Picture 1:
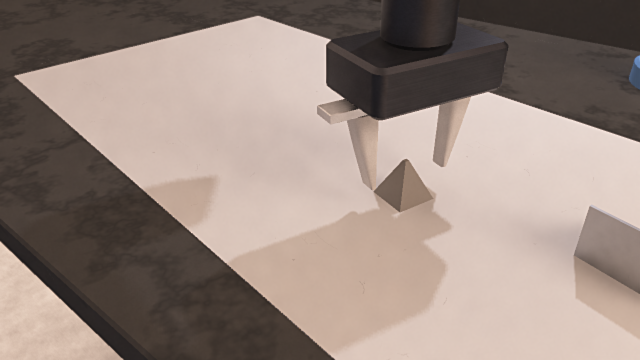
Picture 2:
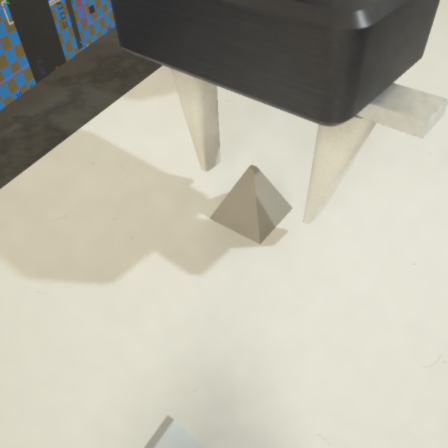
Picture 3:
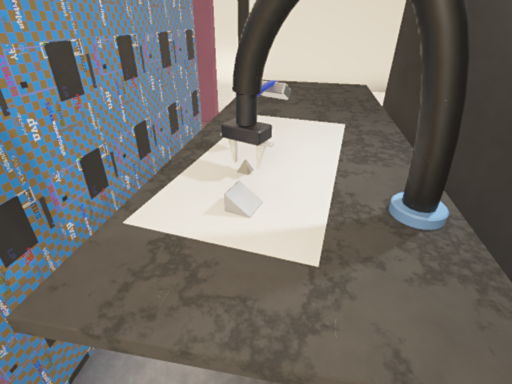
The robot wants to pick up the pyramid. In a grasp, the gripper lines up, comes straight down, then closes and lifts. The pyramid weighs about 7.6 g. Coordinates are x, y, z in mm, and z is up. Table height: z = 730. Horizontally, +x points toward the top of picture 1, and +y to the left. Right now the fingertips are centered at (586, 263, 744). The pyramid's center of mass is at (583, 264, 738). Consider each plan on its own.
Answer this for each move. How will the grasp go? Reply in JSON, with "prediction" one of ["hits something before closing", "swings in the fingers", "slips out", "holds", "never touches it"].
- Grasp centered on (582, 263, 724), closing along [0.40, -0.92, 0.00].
{"prediction": "hits something before closing"}
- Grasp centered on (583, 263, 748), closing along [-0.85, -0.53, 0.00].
{"prediction": "holds"}
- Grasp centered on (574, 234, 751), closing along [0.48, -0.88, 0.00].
{"prediction": "never touches it"}
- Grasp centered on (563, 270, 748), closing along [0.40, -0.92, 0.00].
{"prediction": "never touches it"}
